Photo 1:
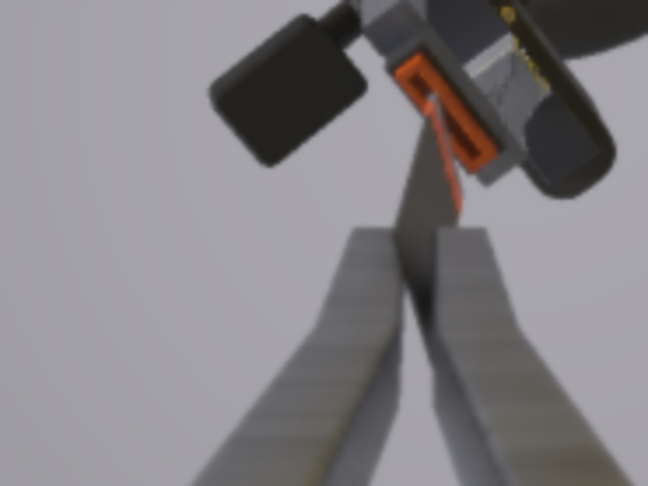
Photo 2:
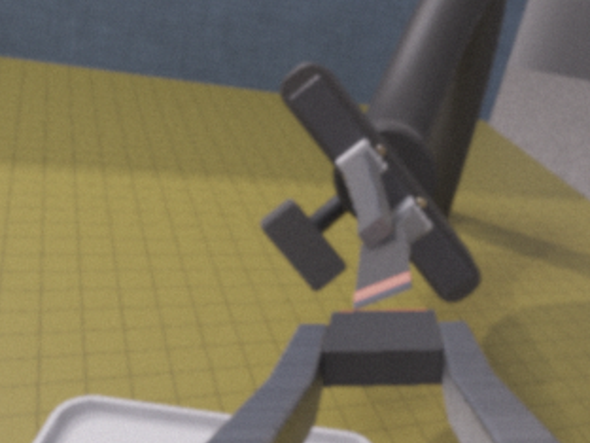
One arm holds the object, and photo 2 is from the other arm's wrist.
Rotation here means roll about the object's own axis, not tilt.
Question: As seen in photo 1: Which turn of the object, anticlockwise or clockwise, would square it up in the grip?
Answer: clockwise
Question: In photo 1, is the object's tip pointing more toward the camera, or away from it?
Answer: away
